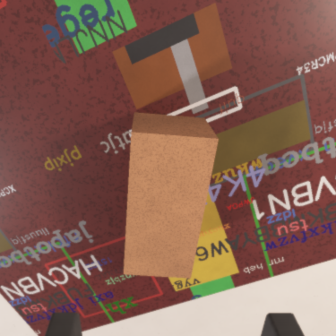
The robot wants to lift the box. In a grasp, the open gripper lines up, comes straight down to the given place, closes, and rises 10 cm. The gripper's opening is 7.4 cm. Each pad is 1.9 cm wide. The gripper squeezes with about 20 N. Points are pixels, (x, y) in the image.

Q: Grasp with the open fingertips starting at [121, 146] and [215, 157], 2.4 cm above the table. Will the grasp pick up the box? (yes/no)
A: yes
